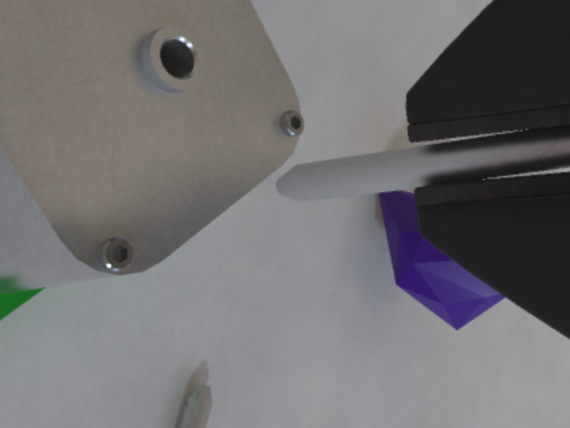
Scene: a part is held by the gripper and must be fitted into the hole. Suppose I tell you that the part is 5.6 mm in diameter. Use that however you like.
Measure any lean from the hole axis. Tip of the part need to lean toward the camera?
No

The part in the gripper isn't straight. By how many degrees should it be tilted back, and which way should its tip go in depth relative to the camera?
8°, tip away from the camera

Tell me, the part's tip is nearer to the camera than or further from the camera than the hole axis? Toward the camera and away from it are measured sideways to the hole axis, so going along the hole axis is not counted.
Nearer

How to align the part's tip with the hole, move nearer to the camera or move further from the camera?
Further

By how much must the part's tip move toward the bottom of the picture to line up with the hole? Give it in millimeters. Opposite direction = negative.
-23.2

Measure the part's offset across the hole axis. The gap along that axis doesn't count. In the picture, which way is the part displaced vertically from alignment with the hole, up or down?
Down
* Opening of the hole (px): (179, 57)
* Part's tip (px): (281, 186)
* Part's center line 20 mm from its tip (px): (403, 168)
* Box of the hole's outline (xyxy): [162, 38, 196, 77]
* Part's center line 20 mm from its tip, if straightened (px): (389, 163)
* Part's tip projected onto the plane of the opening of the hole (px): (174, 208)
